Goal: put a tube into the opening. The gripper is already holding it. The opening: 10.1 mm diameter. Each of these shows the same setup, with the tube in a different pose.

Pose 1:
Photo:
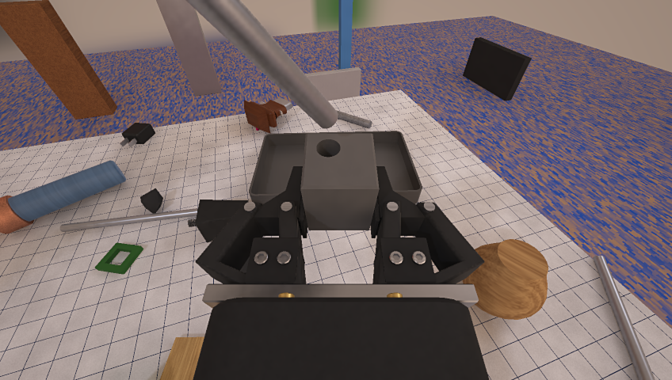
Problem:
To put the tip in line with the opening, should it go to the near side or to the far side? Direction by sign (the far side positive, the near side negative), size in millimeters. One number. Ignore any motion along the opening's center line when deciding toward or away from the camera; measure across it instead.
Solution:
-2.1
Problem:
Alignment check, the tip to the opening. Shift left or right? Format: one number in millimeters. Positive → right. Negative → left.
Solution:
-0.3
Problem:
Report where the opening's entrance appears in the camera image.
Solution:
x=328, y=147

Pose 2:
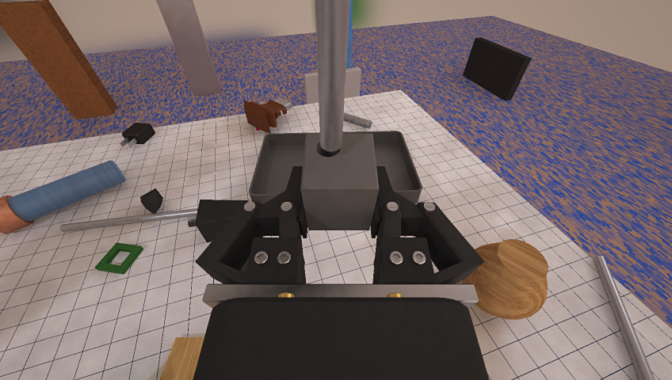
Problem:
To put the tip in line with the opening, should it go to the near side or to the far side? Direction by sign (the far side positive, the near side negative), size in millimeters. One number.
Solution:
4.1
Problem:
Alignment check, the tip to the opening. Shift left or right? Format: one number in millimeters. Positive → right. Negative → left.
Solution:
-1.2
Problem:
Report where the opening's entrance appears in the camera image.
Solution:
x=328, y=147

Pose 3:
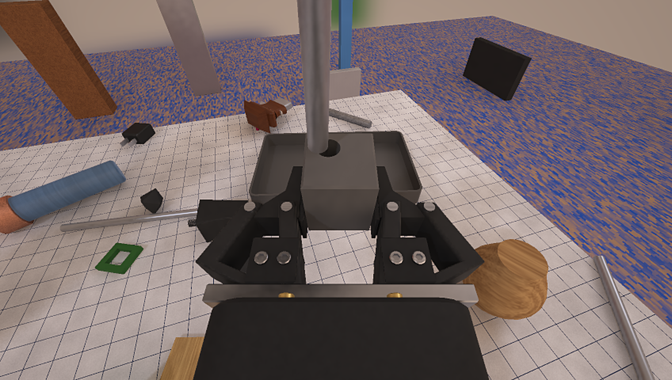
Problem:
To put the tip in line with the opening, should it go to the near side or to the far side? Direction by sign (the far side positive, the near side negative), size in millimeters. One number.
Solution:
-1.2
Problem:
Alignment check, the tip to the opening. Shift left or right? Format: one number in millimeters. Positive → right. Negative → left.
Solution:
4.2
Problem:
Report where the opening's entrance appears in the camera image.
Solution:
x=328, y=147

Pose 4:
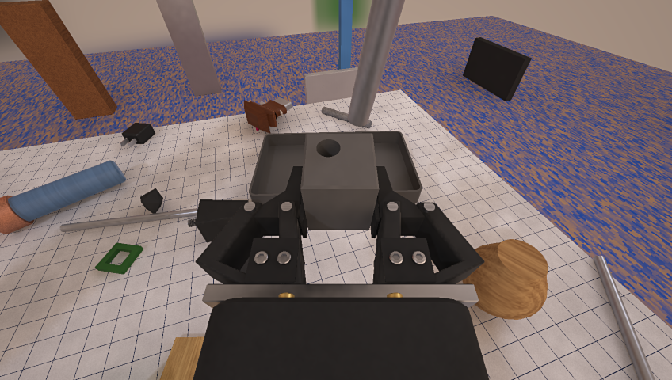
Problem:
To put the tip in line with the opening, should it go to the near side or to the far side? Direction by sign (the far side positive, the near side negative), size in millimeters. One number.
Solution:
-6.5
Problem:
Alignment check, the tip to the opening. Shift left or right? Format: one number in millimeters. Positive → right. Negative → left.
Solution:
-11.6
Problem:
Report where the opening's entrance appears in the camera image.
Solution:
x=328, y=147

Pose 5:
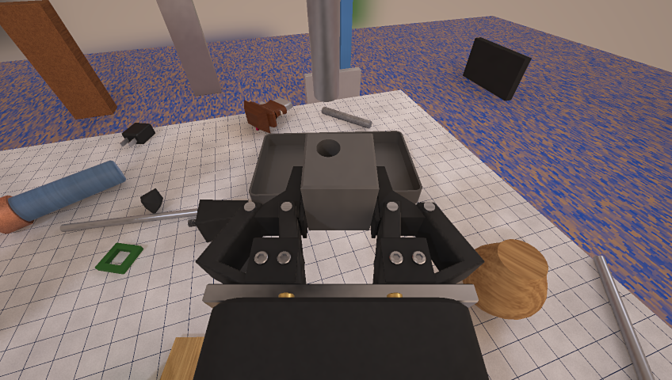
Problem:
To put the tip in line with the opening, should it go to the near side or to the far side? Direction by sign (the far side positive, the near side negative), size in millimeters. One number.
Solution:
0.0
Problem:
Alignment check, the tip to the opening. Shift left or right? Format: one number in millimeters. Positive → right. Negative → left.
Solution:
0.0
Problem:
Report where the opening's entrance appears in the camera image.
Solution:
x=328, y=147

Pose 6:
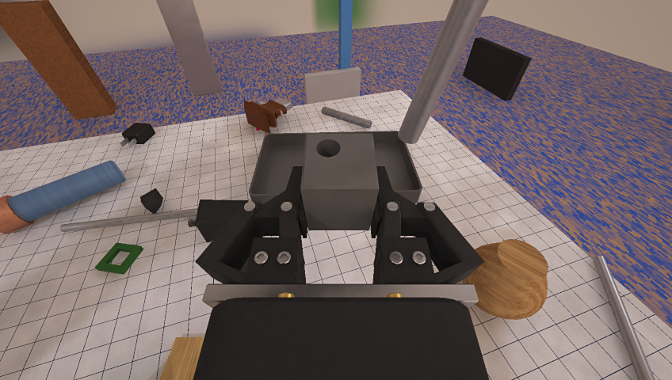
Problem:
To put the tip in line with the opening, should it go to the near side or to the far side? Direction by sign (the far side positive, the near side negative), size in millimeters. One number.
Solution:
-6.4
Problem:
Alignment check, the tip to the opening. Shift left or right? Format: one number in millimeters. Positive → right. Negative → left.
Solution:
-31.3
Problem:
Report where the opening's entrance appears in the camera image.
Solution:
x=328, y=147

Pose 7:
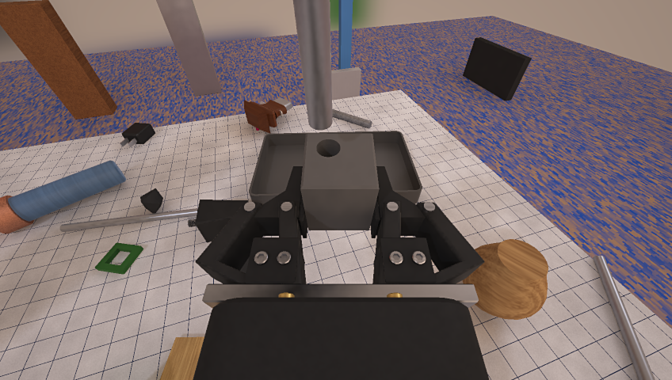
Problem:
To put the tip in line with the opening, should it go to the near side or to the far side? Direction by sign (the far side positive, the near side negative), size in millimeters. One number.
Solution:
4.4
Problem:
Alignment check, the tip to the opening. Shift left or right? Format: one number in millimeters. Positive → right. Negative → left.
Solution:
2.5
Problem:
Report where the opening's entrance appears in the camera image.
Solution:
x=328, y=147

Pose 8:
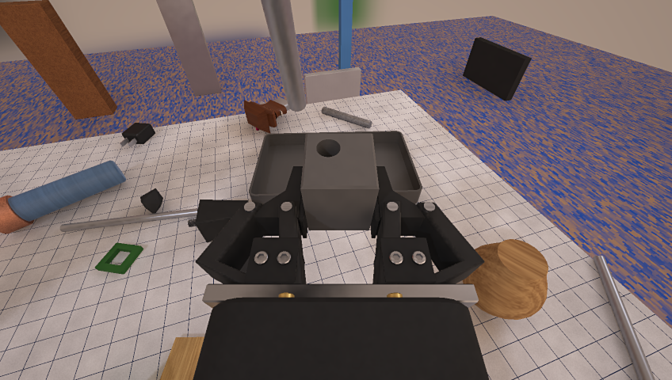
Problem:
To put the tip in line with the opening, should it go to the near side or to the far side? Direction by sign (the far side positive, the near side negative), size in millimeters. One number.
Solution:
-27.5
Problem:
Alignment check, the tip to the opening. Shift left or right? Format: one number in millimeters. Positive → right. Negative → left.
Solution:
11.6
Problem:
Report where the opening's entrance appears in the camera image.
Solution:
x=328, y=147
